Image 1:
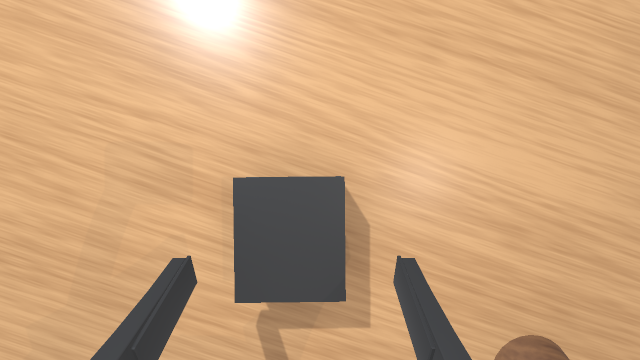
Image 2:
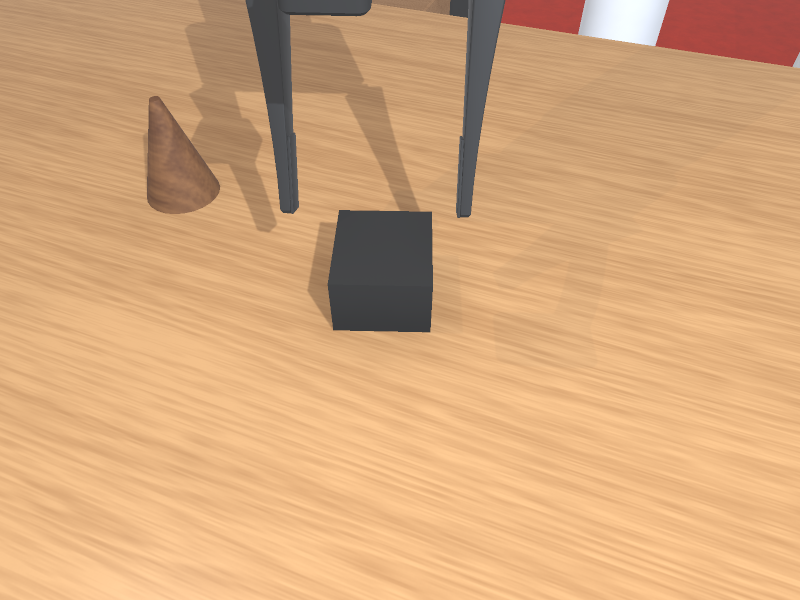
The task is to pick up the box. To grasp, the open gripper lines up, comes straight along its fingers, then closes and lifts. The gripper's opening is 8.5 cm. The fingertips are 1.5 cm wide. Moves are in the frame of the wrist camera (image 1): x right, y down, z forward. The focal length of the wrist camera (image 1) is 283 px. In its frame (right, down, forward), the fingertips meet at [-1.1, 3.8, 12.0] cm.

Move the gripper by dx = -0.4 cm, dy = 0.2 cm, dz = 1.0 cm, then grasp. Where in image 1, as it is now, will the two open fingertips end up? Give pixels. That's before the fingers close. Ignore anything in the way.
[195, 266] and [380, 266]

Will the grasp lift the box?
No
